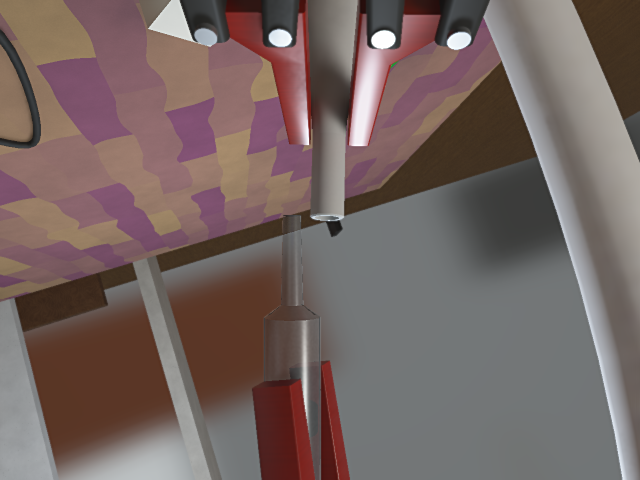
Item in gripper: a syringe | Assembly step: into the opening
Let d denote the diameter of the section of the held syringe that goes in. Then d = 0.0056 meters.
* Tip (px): (291, 215)
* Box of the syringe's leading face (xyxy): [282, 214, 300, 216]
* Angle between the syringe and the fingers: 9°
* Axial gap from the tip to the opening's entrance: 2 mm
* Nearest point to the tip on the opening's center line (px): (326, 225)
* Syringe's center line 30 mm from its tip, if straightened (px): (287, 339)
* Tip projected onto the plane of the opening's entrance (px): (292, 207)
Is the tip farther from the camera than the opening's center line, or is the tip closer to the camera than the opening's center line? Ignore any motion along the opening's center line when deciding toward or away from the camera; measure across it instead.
Closer
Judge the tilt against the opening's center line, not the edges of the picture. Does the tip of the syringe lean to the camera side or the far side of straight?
It leans to the camera side, by 5°.
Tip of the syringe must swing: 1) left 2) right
2
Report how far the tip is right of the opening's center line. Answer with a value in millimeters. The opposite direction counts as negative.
-9
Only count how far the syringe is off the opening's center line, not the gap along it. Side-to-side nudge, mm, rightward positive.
9 mm
